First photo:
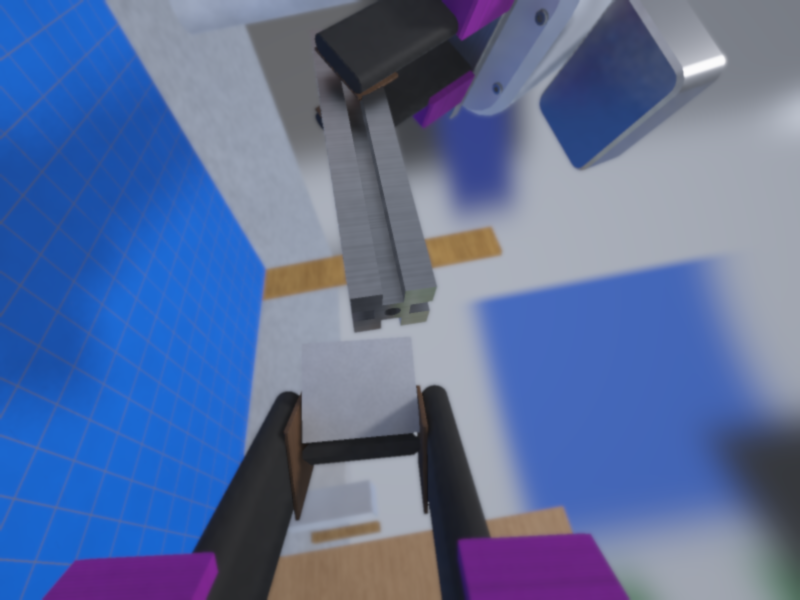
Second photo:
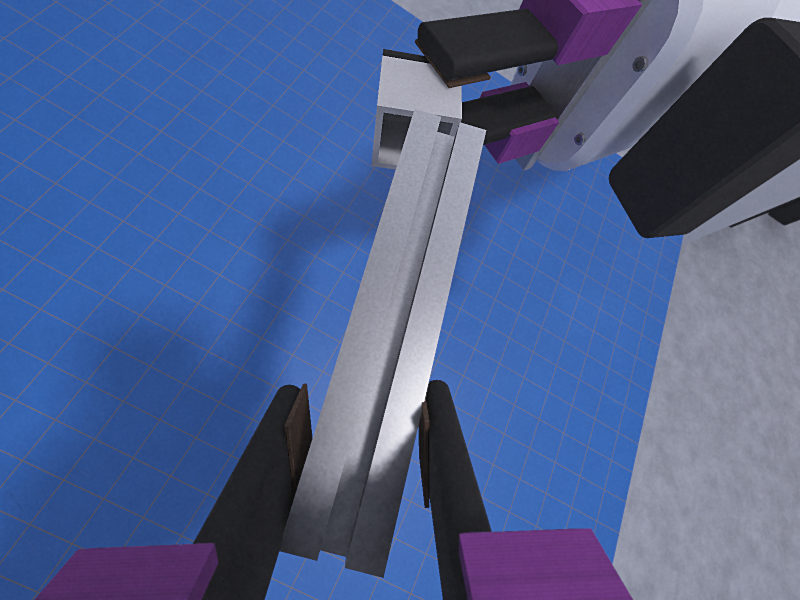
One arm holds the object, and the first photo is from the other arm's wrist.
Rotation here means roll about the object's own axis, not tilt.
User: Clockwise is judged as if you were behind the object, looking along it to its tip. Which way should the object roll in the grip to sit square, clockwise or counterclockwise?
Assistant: counterclockwise
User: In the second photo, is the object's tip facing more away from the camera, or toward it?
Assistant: away
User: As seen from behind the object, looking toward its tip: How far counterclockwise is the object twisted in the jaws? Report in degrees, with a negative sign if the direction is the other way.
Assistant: -6
